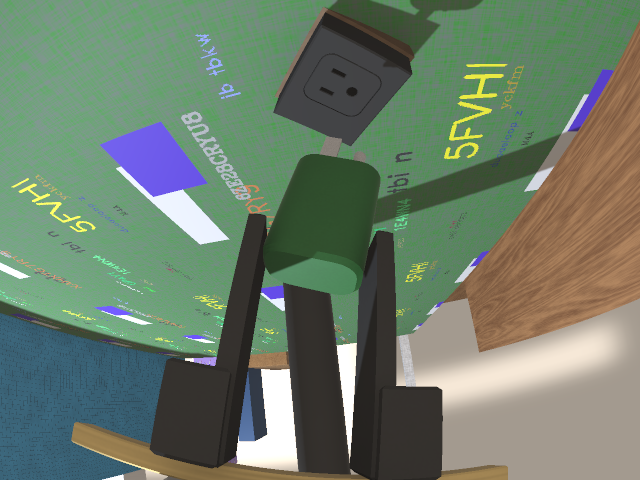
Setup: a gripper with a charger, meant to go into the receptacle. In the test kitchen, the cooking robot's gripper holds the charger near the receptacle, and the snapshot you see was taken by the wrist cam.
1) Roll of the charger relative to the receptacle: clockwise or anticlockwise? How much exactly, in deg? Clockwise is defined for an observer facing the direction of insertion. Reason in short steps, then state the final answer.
Across its tip, its midline runs from [326, 149] to [366, 156]
Matched to the receptacle, that would run from [328, 142] to [362, 162]
So it's rolled about 27° anticlockwise
=> anticlockwise, 27°

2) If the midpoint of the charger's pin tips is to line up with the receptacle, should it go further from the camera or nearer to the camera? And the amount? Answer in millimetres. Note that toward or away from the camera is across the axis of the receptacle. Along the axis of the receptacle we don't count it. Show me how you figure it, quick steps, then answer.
Tip at [346, 152], receptacle at [341, 86]
Gap along the axis ≈ 44.8 mm
Pushed straight in, it lands at [350, 92]
Its miss has a component of 4.5 px further from the camera
Scale that way ≈ 1.63 px/mm
Offset = 4.5 / 1.63 = 2.8 mm
=> nearer, 2.8 mm

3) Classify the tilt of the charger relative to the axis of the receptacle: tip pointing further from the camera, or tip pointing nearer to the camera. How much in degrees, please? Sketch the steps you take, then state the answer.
Tip at [346, 152]
50 mm back along its center line: [316, 254]
If it were straight, that would be at [336, 263]
The difference has a component of 4.9 px nearer to the camera
At about 1.45 px/mm, that's 4.9 / 1.45 = 3.4 mm
Its rear end leans asin(3.4 / 50) = 4° that way, so its tip points further from the camera
=> further, 4°

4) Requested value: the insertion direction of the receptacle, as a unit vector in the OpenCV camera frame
[0.11, -0.86, 0.51]

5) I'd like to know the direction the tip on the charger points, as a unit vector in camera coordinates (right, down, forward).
[0.24, -0.80, 0.55]

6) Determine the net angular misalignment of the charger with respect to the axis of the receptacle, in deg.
9°
